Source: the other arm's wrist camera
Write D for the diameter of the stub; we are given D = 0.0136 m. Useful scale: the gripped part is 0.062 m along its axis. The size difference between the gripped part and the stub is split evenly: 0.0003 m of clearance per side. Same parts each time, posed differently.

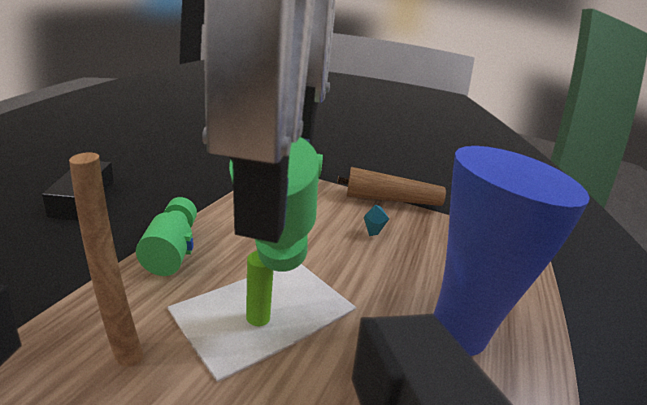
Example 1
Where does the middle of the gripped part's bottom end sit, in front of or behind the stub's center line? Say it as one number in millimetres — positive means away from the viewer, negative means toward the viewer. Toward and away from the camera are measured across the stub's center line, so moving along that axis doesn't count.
-2
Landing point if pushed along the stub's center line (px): [281, 259]
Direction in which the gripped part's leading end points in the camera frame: [0.02, 0.63, 0.77]
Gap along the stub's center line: 6 mm

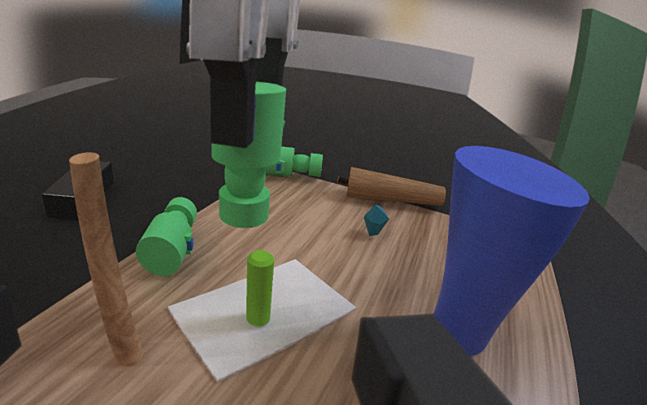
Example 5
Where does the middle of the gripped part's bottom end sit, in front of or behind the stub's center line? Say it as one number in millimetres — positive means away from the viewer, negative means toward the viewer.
7
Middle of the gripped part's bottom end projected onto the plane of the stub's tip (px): [243, 247]
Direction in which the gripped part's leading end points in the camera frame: [-0.09, 0.91, 0.41]
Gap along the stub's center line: 19 mm

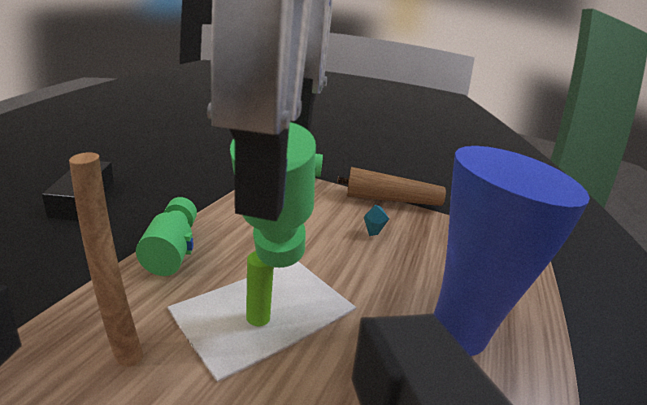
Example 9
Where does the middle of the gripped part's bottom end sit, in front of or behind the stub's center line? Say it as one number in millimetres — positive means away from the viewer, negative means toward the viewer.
-2
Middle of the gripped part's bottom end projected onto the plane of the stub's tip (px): [279, 258]
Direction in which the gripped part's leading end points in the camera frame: [0.02, 0.72, 0.69]
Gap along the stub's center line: 7 mm
